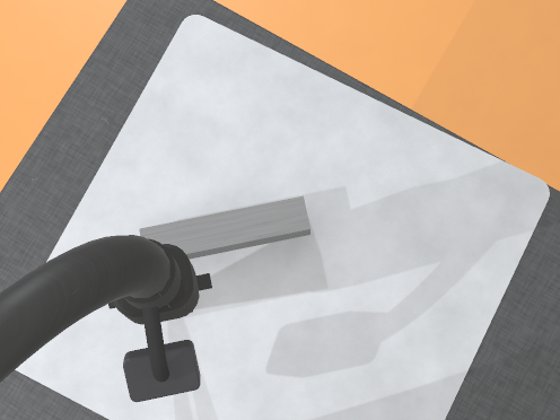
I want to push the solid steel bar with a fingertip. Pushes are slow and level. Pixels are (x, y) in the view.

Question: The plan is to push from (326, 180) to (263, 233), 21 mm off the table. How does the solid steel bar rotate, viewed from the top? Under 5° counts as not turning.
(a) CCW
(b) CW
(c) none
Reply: b
